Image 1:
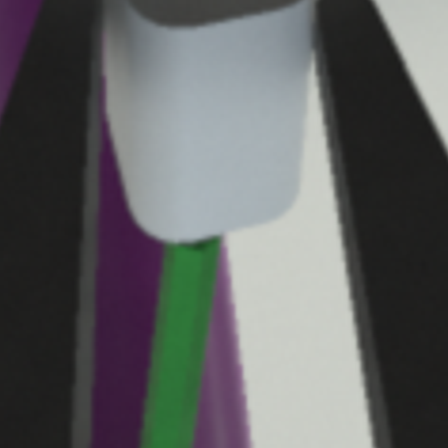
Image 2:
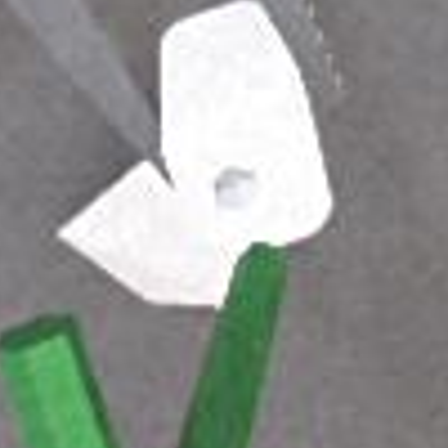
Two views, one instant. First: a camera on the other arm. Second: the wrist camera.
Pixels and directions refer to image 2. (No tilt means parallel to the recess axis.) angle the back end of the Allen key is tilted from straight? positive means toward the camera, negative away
+7°
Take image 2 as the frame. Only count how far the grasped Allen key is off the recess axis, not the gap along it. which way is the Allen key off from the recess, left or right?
right
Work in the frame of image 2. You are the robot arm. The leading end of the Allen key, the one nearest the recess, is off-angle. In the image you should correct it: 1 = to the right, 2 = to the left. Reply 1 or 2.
2
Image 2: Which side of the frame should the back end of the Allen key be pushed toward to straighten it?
Right
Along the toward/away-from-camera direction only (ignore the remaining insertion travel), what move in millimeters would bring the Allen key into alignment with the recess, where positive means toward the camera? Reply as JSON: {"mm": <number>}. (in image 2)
{"mm": 1.1}
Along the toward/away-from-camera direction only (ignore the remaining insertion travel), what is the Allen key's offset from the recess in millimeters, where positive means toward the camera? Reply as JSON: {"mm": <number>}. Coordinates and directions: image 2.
{"mm": -1.1}
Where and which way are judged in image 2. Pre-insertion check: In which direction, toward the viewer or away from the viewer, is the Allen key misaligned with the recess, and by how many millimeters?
Away from the viewer, 1.1 mm
